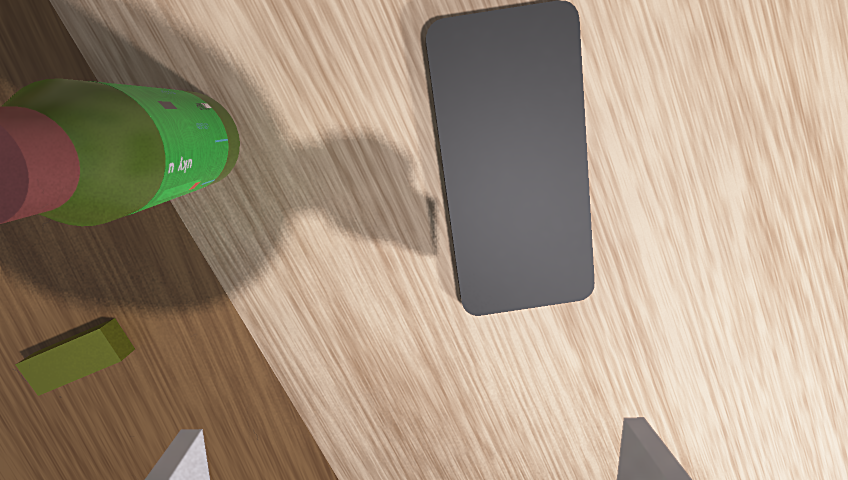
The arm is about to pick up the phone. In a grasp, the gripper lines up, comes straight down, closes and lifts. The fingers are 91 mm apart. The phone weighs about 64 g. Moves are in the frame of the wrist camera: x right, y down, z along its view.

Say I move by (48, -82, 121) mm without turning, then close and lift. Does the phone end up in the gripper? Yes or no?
Yes
